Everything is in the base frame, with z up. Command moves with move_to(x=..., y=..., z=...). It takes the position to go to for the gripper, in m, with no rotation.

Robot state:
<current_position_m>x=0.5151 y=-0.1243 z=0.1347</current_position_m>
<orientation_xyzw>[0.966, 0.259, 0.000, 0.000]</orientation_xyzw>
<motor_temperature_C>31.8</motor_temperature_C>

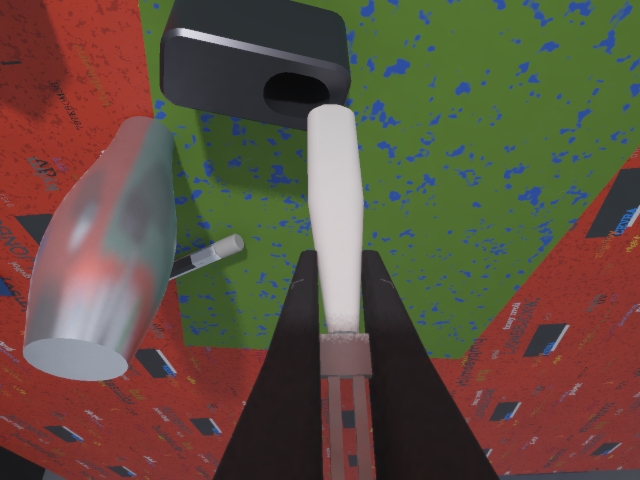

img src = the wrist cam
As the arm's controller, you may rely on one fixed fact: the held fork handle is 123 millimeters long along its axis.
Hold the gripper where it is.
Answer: move_to(x=0.5151, y=-0.1243, z=0.1347)
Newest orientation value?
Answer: [0.966, 0.259, 0.000, 0.000]
